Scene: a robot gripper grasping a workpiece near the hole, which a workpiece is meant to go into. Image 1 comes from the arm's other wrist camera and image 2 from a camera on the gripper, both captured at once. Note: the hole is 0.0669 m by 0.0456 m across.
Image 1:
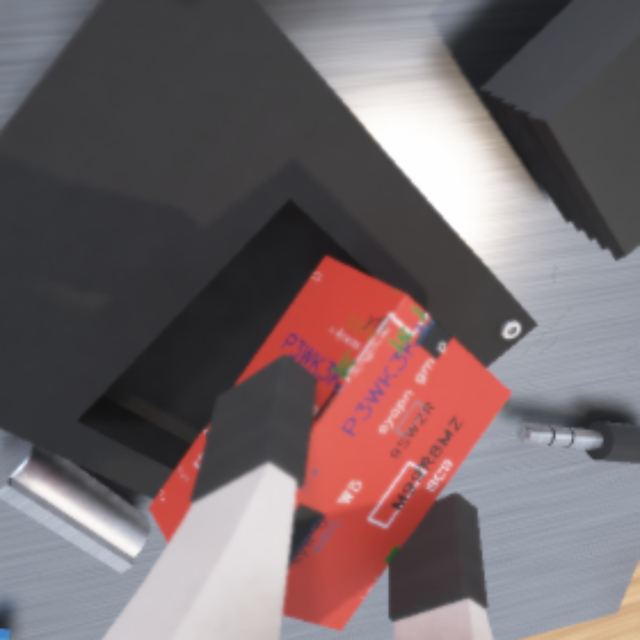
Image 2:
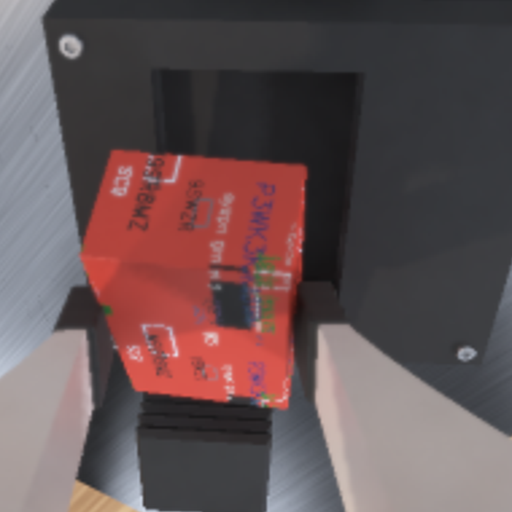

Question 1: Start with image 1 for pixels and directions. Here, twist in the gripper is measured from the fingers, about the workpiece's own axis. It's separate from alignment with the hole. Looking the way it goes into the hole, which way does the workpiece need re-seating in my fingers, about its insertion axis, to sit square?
Clockwise

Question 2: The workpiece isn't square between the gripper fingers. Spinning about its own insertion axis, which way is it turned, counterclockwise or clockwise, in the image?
counterclockwise

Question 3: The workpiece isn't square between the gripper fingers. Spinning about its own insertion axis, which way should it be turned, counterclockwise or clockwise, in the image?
clockwise

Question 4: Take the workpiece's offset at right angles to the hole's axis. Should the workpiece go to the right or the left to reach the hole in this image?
The left

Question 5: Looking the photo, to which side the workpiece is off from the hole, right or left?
Right

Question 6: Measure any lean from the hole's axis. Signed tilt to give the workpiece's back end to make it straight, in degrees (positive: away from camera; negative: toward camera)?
+6°

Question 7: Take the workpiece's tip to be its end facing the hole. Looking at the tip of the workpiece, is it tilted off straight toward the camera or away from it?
Away

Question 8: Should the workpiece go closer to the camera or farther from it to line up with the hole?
Closer

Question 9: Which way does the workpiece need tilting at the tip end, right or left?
Right
